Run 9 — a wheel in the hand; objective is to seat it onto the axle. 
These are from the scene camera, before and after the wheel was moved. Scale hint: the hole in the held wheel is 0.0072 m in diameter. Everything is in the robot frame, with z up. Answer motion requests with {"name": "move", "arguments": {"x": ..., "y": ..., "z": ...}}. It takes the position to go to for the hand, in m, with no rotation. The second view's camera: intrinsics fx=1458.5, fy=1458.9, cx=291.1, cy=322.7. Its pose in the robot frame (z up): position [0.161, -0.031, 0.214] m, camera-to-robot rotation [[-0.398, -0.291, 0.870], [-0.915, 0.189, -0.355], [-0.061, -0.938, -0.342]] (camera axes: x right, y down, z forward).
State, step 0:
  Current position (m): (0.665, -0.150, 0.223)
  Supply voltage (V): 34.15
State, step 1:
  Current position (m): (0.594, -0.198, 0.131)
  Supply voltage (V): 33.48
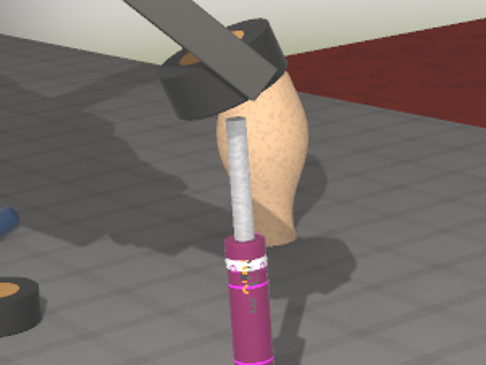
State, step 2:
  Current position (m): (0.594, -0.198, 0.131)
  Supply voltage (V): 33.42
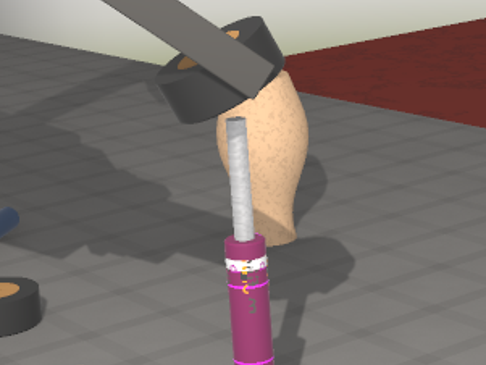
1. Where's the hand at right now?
(0.594, -0.198, 0.131)
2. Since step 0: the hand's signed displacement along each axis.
(-0.071, -0.048, -0.092)
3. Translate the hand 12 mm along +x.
{"name": "move", "arguments": {"x": 0.606, "y": -0.198, "z": 0.131}}
